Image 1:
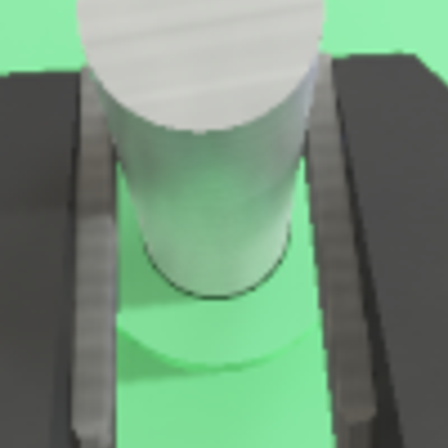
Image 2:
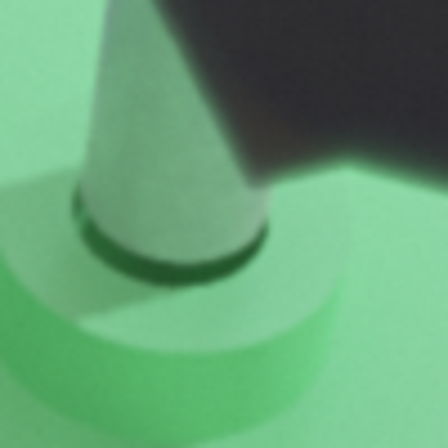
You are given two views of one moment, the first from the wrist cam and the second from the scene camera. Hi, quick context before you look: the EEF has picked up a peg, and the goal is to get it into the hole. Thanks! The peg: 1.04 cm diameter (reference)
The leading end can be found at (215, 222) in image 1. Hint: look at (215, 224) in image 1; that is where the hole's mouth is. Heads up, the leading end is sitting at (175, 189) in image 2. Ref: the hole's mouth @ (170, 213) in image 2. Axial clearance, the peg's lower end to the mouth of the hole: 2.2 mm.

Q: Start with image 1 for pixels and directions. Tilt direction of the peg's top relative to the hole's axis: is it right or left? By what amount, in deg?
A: 0 degrees
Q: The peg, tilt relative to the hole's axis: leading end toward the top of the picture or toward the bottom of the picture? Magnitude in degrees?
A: 0 degrees
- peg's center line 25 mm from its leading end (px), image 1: (212, 172)
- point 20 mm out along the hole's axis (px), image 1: (213, 183)
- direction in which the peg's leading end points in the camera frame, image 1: [-0.01, 0.22, 0.98]
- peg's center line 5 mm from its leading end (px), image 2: (185, 129)
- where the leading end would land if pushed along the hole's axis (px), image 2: (171, 215)
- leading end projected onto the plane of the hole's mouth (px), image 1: (215, 226)
